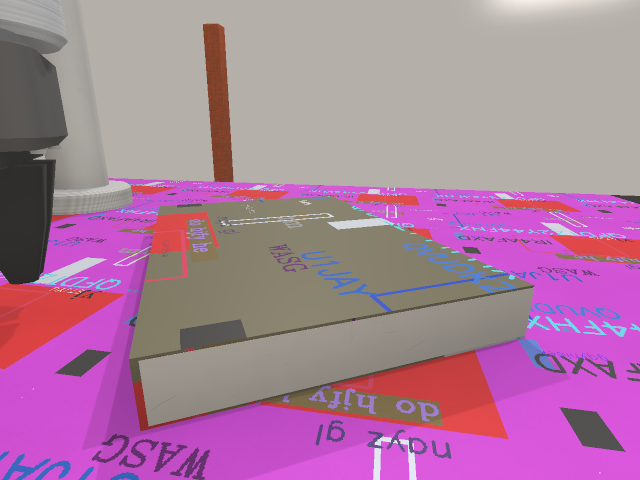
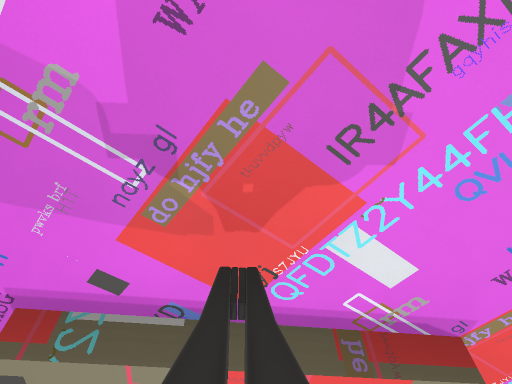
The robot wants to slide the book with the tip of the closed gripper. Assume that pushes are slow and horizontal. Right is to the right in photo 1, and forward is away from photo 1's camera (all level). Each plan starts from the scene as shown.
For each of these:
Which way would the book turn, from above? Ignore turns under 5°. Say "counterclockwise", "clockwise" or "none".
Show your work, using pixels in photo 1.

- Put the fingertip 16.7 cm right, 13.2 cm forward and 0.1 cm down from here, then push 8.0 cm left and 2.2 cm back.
Center of mass: [285, 251]
Path: [375, 214] to [267, 221]
Looking along the push, its line passes 6.1 cm right of the center of mass.
Pushing on the right turns it counterclockwise.
Answer: counterclockwise

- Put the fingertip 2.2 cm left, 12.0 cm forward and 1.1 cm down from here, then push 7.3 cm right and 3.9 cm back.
Center of mass: [285, 251]
Path: [123, 229] to [205, 245]
The line of the push goes through the center of mass.
The fingertip meets that side 49° from head-on, so it slides along it, and the force ends up left of the center of mass.
That turns it clockwise.
Answer: clockwise

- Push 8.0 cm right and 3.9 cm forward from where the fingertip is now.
Center of mass: [285, 251]
Path: [27, 278] to [234, 251]
The line of the push goes through the center of mass.
That leaves almost no lever to turn it.
Answer: none

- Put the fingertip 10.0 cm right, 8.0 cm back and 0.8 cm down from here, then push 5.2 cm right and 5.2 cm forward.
Center of mass: [285, 251]
Path: [211, 451] to [395, 331]
Looking along the push, its line passes 8.9 cm right of the center of mass.
Pushing on the right turns it counterclockwise.
Answer: counterclockwise

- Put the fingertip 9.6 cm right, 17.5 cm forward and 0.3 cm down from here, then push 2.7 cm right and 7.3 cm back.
Center of mass: [285, 251]
Path: [287, 205] to [317, 226]
Looking along the push, its line passes 3.4 cm left of the center of mass.
Pushing on the left turns it clockwise.
Answer: clockwise

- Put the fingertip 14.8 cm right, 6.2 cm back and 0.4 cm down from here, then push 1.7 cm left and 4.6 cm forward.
Center of mass: [285, 251]
Path: [407, 386] to [337, 307]
The line of the push goes through the center of mass.
That leaves almost no lever to turn it.
Answer: none
